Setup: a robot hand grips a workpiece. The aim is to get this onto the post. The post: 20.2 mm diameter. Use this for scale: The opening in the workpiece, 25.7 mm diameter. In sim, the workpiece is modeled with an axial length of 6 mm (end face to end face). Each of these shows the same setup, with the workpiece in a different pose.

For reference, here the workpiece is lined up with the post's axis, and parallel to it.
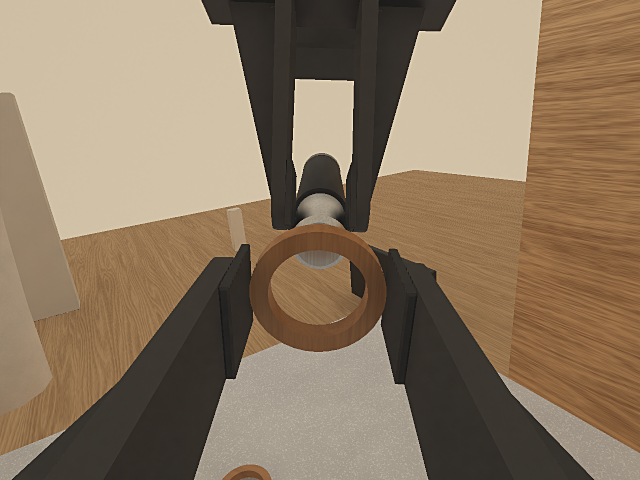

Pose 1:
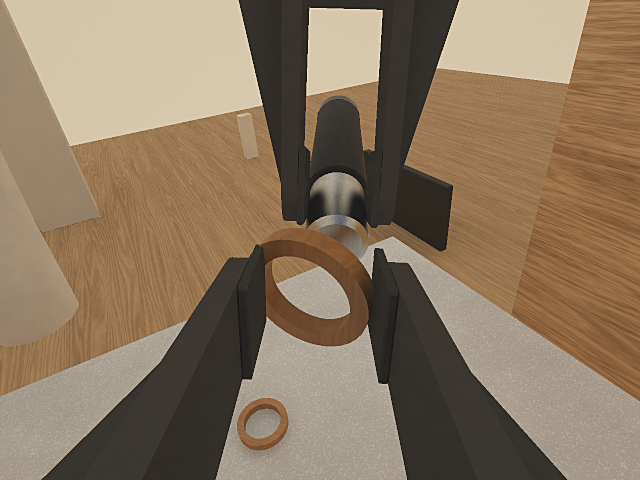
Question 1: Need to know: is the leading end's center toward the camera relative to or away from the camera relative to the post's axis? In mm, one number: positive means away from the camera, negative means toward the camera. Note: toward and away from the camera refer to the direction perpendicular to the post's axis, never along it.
0.4
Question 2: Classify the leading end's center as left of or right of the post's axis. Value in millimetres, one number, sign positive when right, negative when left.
-6.0
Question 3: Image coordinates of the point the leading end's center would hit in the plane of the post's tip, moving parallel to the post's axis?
[316, 246]
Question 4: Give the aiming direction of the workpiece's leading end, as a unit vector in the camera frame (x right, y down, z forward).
[0.41, -0.53, 0.74]
